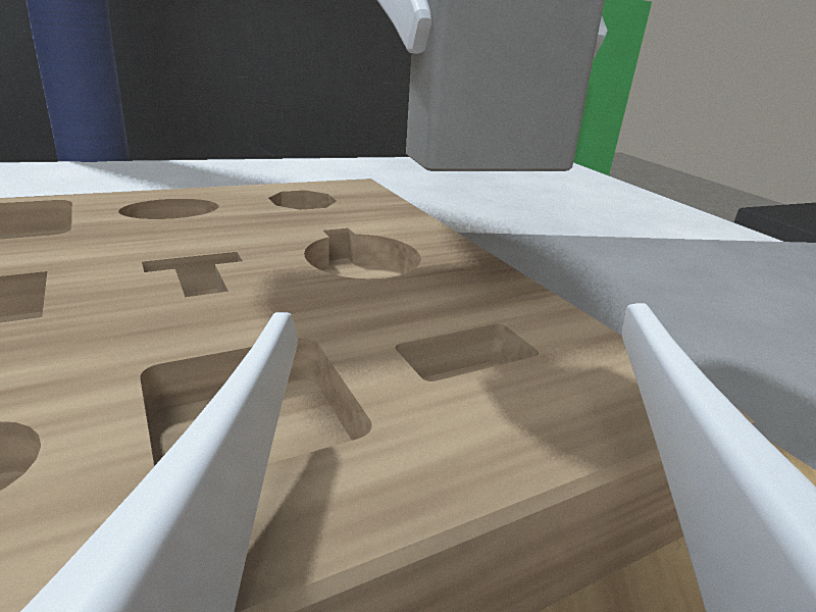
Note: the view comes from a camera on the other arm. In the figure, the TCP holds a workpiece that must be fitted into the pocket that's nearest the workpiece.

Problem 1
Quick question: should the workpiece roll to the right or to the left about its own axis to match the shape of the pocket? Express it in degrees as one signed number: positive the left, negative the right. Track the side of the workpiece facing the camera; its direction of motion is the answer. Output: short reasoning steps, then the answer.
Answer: Across its lower end, its midline runs from (417, 162) to (553, 163)
Matched to the pocket, that would run from (423, 166) to (544, 159)
So it's rolled about 12° to the left
Final answer: -12
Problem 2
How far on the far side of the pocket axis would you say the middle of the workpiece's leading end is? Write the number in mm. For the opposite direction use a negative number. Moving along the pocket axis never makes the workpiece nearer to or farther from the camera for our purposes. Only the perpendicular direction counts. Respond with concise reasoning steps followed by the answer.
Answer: Lower end at (487, 163), pocket at (467, 349)
Gap along the axis ≈ 43.8 mm
Pushed straight in, it lands at (461, 344)
Its miss has a component of 4.5 px further from the camera
Scale that way ≈ 2.12 px/mm
Offset = 4.5 / 2.12 = 2.1 mm
Final answer: 2.1
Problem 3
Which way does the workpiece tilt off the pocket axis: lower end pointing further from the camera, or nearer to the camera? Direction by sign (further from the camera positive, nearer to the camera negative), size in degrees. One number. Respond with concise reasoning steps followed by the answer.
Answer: If it were straight, the workpiece would be seen about 78° from end-on
It's seen about 79° from end-on
Its upper end leans 79 - 78 = 1° further from the camera, so its lower end points nearer to the camera
Final answer: -1
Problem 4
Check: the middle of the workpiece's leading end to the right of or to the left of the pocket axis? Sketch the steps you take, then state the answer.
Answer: Lower end at (487, 163), pocket at (467, 349)
Gap along the axis ≈ 43.8 mm
Pushed straight in, it lands at (461, 344)
Its miss has a component of 6.8 px to the left
Scale that way ≈ 4.17 px/mm
Offset = 6.8 / 4.17 = 1.6 mm
Final answer: Left
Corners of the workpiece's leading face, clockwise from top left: (407, 155), (536, 155), (571, 171), (428, 171)
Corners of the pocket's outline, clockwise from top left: (391, 345), (501, 322), (542, 354), (426, 383)
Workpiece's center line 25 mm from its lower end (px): (504, 26)
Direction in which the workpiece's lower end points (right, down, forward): [-0.06, 0.89, 0.45]
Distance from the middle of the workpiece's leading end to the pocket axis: 2.7 mm
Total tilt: 1°
